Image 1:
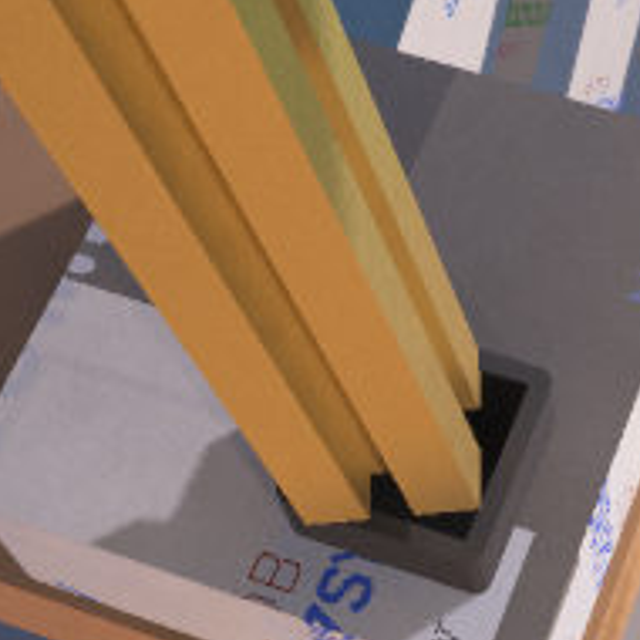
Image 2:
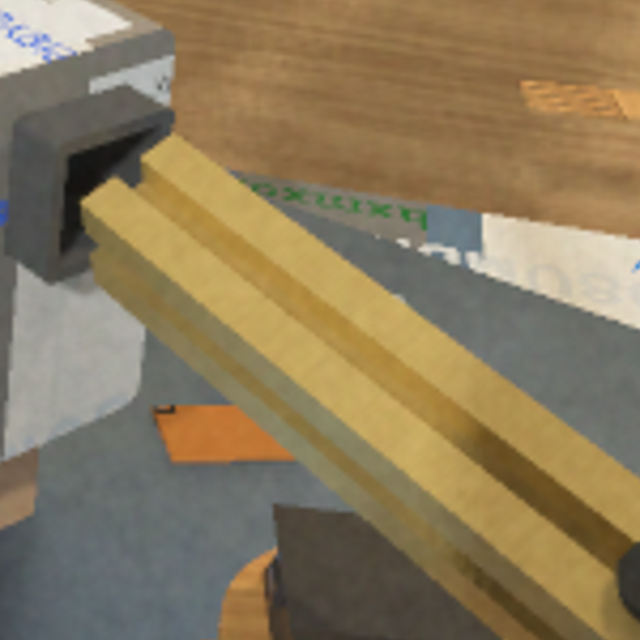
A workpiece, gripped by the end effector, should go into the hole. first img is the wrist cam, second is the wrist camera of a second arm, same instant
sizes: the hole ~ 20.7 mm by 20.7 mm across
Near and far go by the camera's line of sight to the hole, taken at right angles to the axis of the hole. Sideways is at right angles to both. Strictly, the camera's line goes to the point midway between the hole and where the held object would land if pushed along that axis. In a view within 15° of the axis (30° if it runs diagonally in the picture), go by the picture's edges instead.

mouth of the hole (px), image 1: (415, 434)
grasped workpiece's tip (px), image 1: (393, 436)
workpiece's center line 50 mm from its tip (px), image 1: (267, 203)
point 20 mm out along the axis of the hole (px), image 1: (395, 358)
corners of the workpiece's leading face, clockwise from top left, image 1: (312, 368), (479, 351), (479, 509), (306, 524)
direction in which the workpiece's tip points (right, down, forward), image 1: [0.18, 0.50, 0.85]
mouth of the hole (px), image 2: (110, 196)
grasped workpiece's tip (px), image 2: (134, 208)
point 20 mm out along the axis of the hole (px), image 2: (199, 253)
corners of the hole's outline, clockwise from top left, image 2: (67, 155), (163, 123), (151, 234), (57, 270)
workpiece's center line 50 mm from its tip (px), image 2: (375, 403)
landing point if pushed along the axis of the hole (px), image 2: (120, 199)
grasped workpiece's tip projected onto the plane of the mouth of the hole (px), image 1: (397, 448)
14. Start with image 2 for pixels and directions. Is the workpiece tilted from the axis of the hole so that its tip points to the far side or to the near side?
near side
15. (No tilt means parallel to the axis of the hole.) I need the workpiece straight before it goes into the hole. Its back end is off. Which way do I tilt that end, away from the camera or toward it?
Toward the camera.
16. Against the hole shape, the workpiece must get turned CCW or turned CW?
CW
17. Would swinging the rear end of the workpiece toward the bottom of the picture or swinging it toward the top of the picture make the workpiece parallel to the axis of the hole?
up
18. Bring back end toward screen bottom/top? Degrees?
Toward screen top, 5.4°
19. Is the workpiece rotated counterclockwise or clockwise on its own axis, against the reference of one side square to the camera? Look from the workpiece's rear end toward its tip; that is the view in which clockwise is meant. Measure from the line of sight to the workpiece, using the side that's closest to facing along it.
clockwise
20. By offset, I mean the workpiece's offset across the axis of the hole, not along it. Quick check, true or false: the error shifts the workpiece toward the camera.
False
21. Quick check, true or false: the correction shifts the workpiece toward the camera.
True
